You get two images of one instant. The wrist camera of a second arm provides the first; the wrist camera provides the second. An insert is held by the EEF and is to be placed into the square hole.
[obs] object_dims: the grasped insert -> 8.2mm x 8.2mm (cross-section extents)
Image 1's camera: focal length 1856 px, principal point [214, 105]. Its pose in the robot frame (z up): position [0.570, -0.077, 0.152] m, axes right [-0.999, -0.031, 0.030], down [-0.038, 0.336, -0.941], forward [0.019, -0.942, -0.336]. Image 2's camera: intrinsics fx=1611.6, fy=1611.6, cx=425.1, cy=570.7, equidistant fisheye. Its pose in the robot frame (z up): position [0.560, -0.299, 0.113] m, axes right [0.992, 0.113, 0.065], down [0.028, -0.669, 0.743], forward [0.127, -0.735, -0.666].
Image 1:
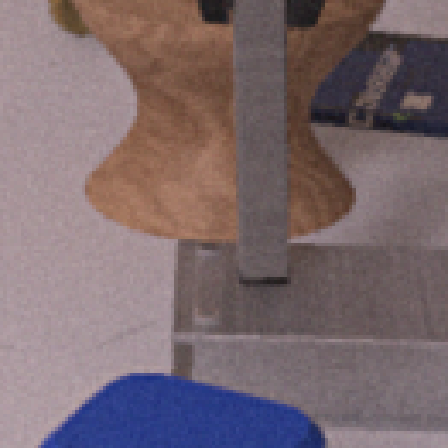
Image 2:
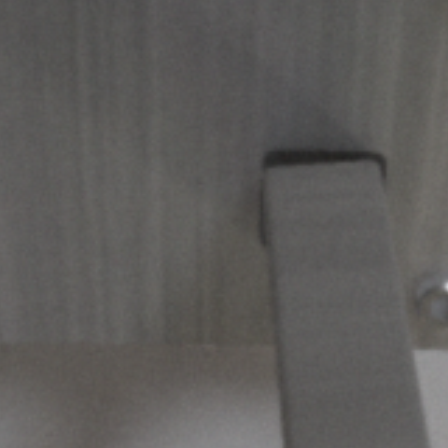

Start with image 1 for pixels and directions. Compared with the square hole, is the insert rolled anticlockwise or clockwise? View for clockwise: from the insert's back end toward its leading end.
anticlockwise
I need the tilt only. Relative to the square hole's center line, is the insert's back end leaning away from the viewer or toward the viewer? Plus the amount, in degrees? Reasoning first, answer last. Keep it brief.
Leading end at [263, 267]
30 mm back along its center line: [260, 101]
If it were straight, that would be at [271, 100]
The difference has a component of 0.7 px toward the viewer
At about 2.03 px/mm, that's 0.7 / 2.03 = 0.3 mm
Its back end leans asin(0.3 / 30) = 1° that way, so its leading end points away from the viewer
Answer: toward, 1 degree
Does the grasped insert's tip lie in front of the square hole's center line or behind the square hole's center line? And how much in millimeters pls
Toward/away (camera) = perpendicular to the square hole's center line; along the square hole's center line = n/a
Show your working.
Image 1: leading end at [263, 267], square hole at [263, 274]
Image 2: leading end at [322, 212], square hole at [322, 201]
Let g be the gap along the axis, d the offset away from image 1's camera, and s the offset to the right in image 1
s ≈ 0.0 mm
In image 1 it looks 1.2 mm out along the axis: 0.91 g + 0.42 d = 1.2
In image 2 it looks 0.8 mm out along the axis: 0.57 g + 0.82 d - 0.09 s = 0.8
Solving: g = 1.3 mm, d = 0.1 mm
Answer: behind, 0.1 mm
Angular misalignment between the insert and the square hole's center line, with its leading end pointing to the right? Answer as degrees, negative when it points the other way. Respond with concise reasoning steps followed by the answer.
Leading end at [263, 267]
30 mm back along its center line: [260, 101]
If it were straight, that would be at [271, 100]
The difference has a component of 10.4 px to the left
At about 6.1 px/mm, that's 10.4 / 6.1 = 1.7 mm
Its back end leans asin(1.7 / 30) = 3° that way, so its leading end points to the right
Answer: 3
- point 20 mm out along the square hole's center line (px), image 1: [268, 164]
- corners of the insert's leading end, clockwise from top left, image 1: [237, 258], [285, 255], [290, 276], [241, 279]
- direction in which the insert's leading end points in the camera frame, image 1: [0.03, 0.94, 0.34]
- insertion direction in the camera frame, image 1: [-0.03, 0.94, 0.34]
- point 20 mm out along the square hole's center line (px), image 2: [327, 387]
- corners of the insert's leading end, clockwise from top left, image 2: [261, 168], [379, 160], [380, 254], [267, 262]
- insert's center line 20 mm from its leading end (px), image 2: [346, 399]
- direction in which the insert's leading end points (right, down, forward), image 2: [-0.12, -0.74, 0.67]
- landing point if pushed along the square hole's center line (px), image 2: [321, 201]
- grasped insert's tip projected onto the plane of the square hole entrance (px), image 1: [263, 274]
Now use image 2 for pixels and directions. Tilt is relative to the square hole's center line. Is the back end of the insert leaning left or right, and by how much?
Right, 3°
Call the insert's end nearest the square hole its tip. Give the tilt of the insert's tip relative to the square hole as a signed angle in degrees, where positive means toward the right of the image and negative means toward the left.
-3°
